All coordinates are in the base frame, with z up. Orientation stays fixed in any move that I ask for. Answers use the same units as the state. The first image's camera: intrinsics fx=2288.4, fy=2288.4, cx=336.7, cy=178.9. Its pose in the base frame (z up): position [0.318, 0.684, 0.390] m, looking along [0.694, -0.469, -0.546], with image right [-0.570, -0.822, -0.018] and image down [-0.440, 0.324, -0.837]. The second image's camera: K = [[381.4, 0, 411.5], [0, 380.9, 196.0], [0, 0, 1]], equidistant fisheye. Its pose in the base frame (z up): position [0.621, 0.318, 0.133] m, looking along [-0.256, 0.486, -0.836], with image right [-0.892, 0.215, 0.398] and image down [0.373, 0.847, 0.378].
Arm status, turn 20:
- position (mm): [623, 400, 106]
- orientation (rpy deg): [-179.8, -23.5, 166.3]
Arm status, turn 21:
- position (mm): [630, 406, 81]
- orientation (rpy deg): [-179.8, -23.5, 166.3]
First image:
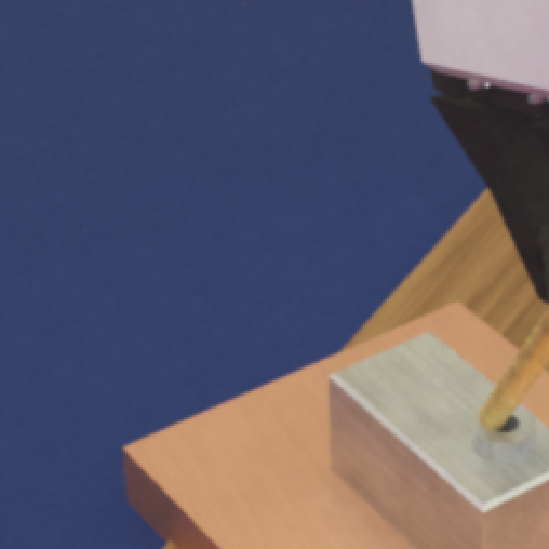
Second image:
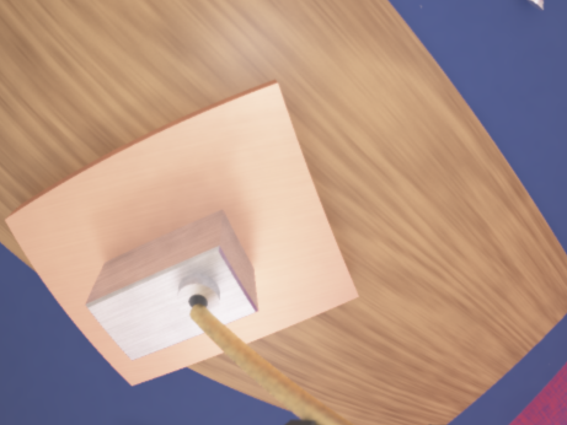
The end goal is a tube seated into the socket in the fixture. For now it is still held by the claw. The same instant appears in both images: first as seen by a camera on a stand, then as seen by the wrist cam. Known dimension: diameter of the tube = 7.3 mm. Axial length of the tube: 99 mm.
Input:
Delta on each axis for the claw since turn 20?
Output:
[7, 6, -25]

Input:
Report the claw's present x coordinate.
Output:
630 mm

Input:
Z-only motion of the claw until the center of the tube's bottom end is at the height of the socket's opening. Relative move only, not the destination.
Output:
[0, 0, -2]
